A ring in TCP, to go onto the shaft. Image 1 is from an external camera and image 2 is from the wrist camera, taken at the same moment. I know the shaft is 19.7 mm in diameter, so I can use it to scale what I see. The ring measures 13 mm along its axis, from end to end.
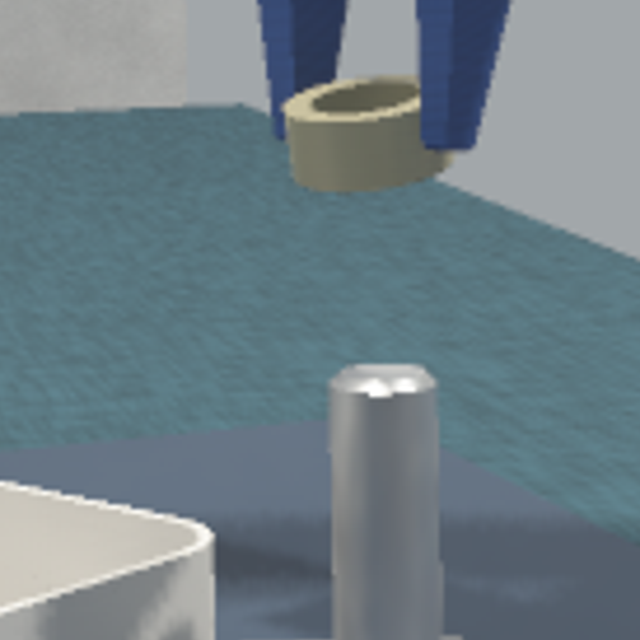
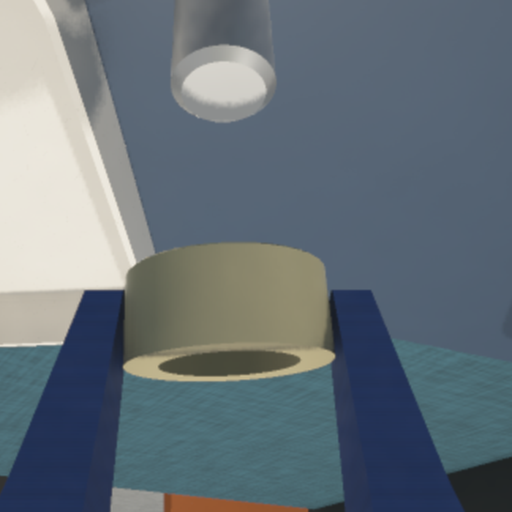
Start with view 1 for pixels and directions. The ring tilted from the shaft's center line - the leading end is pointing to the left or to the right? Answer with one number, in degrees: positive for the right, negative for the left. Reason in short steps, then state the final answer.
Leading end at (374, 167)
10 mm back along its center line: (367, 114)
If it were straight, that would be at (373, 112)
The difference has a component of 6.0 px to the left
At about 5.56 px/mm, that's 6.0 / 5.56 = 1.1 mm
Its tail end leans asin(1.1 / 10) = 6° that way, so its leading end points to the right
So: +6
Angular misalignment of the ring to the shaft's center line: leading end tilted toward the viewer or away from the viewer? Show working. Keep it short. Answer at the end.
If it were straight, the ring would be seen about 83° from end-on
It's seen about 74° from end-on
Its tail end leans 83 - 74 = 9° toward the viewer, so its leading end points away from the viewer
So: Away
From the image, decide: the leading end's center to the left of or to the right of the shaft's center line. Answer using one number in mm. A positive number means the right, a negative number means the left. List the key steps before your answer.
Leading end at (374, 167), shaft at (382, 371)
Gap along the axis ≈ 37.5 mm
Pushed straight on, it lands at (377, 372)
Its miss has a component of 5.1 px to the left
Scale that way ≈ 5.51 px/mm
Offset = 5.1 / 5.51 = 0.9 mm
So: -0.9
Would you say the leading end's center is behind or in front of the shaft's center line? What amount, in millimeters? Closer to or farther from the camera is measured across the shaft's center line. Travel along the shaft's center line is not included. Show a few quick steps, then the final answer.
View 1: leading end at (374, 167), shaft at (382, 371)
View 2: leading end at (225, 275), shaft at (223, 93)
Let g be the gap along the axis, d the offset away from view 1's camera, and s the offset to the right in view 1
s ≈ -0.9 mm
In view 1 it looks 36.6 mm out along the axis: 0.98 g + 0.2 d = 36.6
In view 2 it looks 27.1 mm out along the axis: 0.71 g - 0.54 d - 0.46 s = 27.1
Solving: g = 37.4 mm, d = -0.2 mm
So: In front, 0.2 mm
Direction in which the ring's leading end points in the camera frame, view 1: [0.14, 0.96, 0.22]
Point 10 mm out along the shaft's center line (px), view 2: (224, 134)
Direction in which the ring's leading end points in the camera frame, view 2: [-0.05, -0.90, 0.43]
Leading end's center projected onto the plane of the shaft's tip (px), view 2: (221, 97)
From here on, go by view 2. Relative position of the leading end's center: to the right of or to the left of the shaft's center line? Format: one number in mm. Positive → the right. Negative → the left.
-0.4
